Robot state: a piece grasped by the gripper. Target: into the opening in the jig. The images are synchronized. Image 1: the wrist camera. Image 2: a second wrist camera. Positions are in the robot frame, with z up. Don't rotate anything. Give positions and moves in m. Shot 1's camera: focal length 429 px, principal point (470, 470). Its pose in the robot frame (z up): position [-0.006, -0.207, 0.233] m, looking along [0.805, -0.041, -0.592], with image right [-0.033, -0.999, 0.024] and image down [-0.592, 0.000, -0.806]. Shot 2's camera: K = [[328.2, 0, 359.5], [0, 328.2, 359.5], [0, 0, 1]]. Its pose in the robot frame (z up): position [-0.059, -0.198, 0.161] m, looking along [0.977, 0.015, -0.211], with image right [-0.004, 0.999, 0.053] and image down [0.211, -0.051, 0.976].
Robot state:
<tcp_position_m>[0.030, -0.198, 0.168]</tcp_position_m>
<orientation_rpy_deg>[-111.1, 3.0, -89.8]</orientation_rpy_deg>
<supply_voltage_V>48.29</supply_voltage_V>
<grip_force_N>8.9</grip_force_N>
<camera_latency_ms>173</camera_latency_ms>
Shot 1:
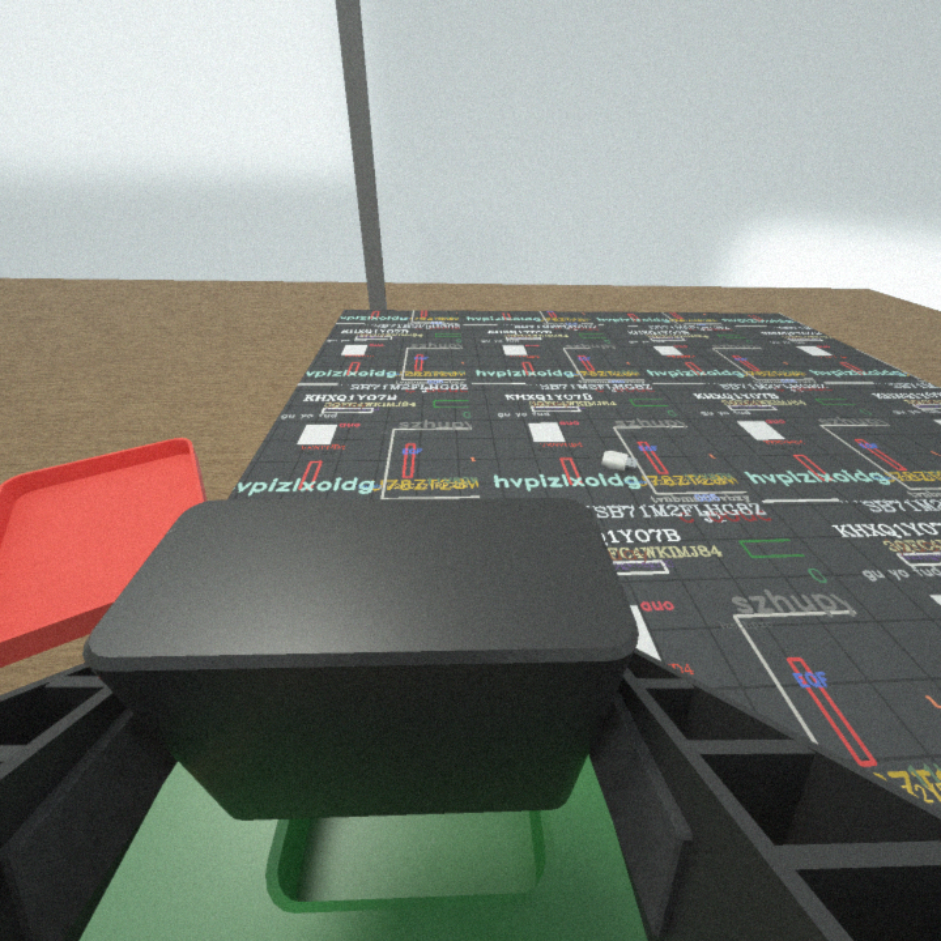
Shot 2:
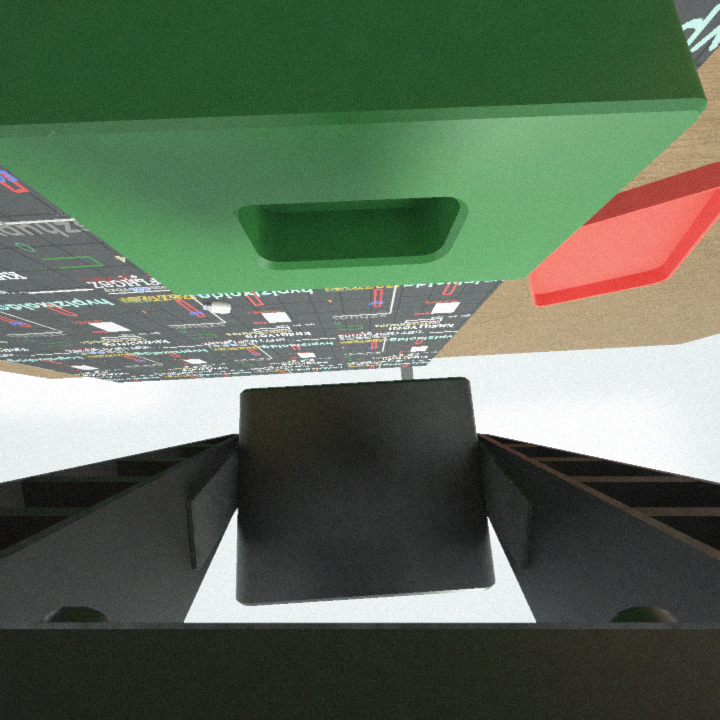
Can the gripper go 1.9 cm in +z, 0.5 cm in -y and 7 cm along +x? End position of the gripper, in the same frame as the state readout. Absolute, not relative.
[0.100, -0.203, 0.187]
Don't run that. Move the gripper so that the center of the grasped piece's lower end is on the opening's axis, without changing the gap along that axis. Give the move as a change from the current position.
[0.001, 0.001, 0.000]
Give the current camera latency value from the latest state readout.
173 ms
